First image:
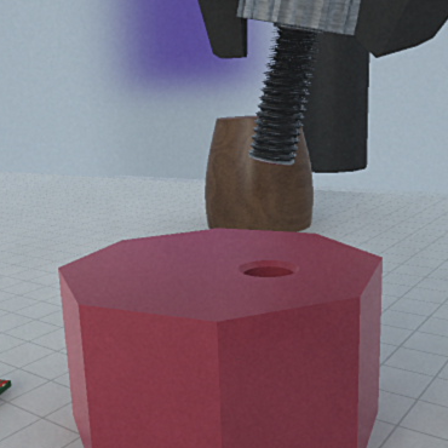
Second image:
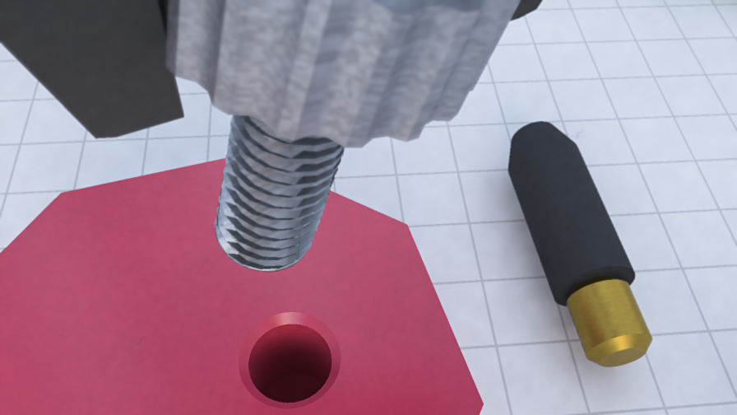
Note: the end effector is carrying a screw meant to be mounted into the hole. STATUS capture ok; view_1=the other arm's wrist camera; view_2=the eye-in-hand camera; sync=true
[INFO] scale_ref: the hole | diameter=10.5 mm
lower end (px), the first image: (270, 159)
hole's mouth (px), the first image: (268, 268)
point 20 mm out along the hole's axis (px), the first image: (266, 173)
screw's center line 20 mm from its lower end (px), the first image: (291, 60)
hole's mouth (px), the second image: (289, 358)
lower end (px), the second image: (263, 232)
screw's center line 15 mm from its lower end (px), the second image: (290, 130)
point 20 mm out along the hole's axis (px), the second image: (278, 278)
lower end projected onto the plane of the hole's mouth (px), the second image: (278, 329)
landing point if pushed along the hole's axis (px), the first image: (272, 262)
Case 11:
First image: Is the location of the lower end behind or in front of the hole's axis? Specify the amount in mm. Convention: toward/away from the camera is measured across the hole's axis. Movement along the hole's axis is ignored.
4.2 mm behind
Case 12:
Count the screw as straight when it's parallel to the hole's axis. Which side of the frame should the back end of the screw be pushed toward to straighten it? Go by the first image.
Left
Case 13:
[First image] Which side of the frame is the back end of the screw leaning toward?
Right
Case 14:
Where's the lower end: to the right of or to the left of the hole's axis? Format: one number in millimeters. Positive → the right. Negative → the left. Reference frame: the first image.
0.9
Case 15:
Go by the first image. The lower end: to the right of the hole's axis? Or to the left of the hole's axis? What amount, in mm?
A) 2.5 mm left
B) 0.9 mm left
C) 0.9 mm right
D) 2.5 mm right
C
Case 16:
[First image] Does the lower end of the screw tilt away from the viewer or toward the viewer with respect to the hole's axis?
away
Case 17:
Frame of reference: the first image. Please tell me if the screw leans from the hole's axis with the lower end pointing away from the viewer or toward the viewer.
away
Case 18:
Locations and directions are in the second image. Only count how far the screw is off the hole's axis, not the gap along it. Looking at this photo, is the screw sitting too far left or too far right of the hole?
It's sitting too far left.
